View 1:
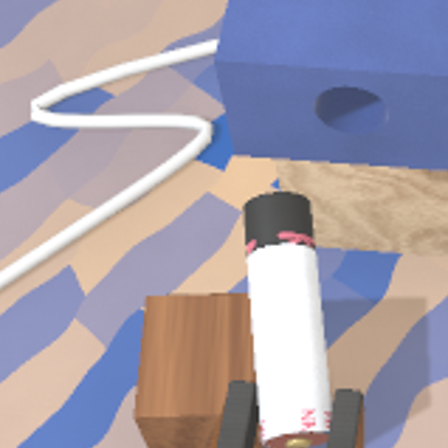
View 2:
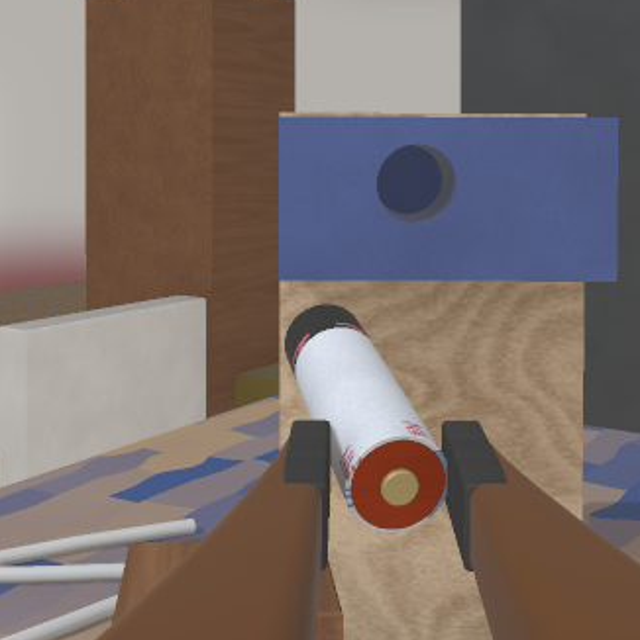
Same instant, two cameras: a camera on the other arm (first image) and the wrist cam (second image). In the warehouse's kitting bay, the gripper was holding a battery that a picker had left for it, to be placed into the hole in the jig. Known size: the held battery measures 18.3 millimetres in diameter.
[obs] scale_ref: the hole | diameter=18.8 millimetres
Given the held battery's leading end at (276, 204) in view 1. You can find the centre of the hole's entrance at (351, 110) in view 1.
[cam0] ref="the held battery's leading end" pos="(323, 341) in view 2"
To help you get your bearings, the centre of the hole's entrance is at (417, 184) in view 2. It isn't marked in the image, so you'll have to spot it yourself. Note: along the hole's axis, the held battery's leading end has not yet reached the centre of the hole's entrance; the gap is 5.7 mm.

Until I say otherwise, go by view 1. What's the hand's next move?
Tilt the battery's back end 14.1° to the left and 8.8° toward the viewer, pivoting on its leading end. Move the battery 14.7 mm to the right and 39.2 mm toward the viewer. Then push it straight in.
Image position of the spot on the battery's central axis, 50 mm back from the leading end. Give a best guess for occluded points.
(293, 383)
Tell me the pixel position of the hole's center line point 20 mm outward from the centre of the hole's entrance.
(341, 176)
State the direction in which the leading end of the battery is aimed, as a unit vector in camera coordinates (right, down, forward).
[-0.13, -0.92, 0.37]
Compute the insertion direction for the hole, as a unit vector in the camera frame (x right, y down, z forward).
[0.09, -0.83, 0.54]
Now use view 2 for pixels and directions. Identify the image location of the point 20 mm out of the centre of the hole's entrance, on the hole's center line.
(423, 187)
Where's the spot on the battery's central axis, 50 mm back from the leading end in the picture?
(376, 443)
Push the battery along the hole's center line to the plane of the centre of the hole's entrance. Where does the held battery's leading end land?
(324, 336)
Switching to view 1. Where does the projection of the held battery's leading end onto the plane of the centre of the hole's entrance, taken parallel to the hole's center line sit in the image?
(280, 187)
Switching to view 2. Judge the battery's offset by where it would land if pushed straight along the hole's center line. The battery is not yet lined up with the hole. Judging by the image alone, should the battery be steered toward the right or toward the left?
Toward the right
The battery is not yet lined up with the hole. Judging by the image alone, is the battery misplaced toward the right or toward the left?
Toward the left
